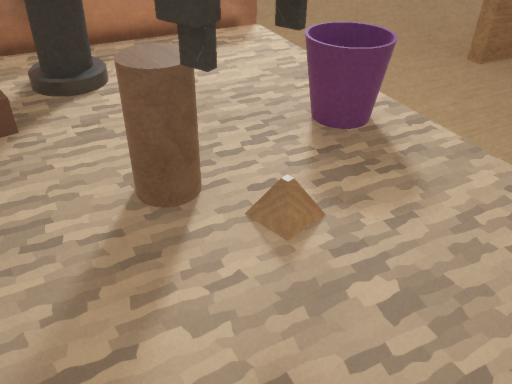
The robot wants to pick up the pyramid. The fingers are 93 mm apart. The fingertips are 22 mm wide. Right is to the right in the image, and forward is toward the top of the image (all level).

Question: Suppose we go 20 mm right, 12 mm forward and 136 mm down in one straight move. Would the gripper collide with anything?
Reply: Yes.
